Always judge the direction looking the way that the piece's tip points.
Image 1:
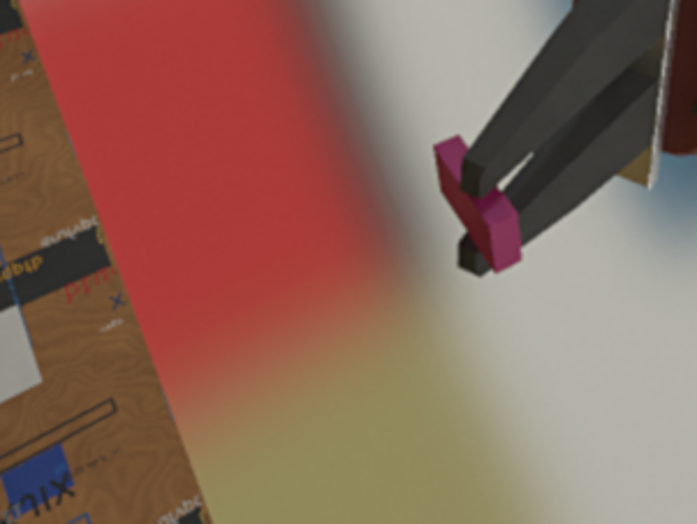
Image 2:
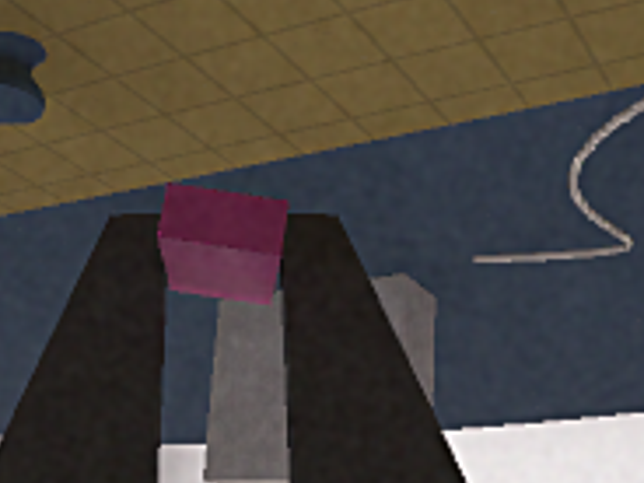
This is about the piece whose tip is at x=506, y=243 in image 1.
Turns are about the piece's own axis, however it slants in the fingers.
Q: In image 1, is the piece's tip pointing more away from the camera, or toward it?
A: Toward
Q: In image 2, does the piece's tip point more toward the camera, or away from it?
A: Away
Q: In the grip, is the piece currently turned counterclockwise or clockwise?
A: Clockwise
